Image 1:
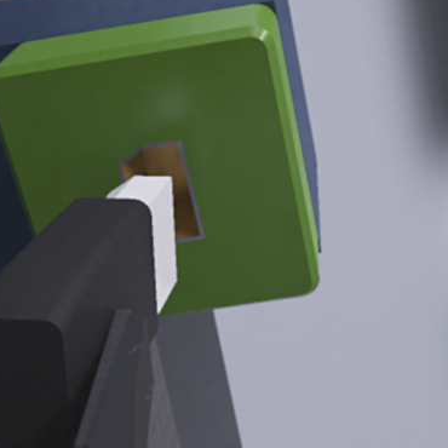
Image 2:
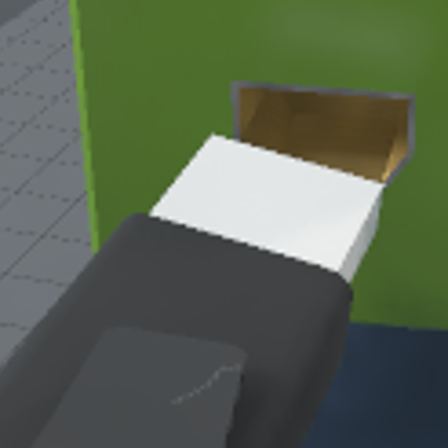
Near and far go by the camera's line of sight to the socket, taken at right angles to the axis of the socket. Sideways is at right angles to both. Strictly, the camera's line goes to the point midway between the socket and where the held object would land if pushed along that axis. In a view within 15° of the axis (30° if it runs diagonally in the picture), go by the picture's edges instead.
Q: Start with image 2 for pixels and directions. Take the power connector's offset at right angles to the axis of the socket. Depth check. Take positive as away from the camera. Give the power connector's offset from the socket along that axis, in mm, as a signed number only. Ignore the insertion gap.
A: +0.7
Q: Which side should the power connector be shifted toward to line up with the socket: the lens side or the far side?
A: the lens side
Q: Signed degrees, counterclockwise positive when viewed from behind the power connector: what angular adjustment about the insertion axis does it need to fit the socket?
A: +9
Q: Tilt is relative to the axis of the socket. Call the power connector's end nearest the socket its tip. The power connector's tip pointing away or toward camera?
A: toward
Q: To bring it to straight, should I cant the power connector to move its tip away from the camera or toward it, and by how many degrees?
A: Tip away from the camera, 7°
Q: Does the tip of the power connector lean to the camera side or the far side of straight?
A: It leans to the camera side, by 7°.
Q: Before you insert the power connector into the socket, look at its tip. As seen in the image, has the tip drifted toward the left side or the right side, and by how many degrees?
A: The right side, 6 degrees
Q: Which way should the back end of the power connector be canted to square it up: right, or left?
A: It should be canted right.
